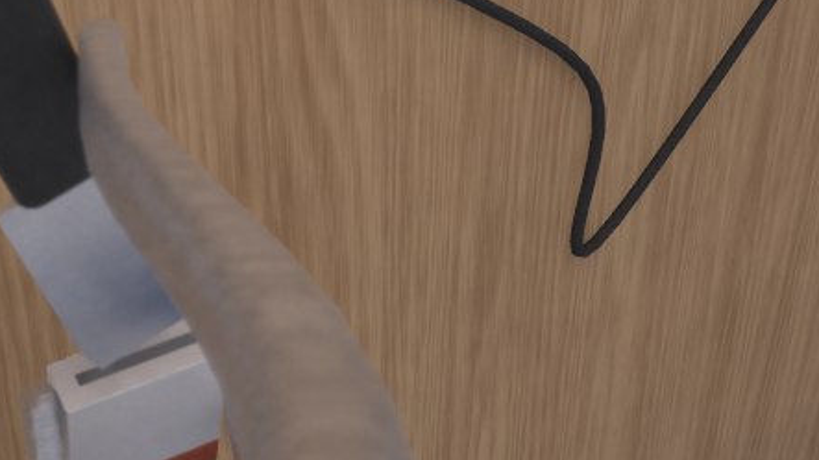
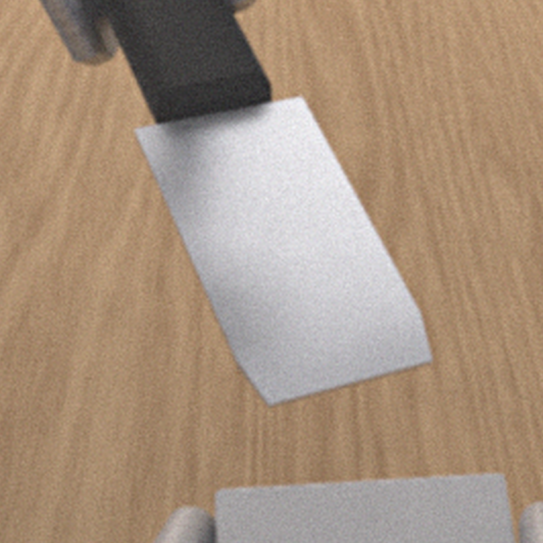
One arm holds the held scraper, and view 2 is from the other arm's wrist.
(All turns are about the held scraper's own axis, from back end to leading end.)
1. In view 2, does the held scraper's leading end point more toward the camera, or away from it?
Toward

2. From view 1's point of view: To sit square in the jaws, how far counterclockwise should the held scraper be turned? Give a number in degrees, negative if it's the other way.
-26

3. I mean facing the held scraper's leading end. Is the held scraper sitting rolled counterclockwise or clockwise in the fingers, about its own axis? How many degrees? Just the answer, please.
Clockwise, 26°

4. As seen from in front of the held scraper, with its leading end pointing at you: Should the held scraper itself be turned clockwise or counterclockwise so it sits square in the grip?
Counterclockwise

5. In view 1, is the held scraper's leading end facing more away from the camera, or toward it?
Away

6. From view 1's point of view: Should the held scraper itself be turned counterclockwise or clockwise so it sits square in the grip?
Clockwise
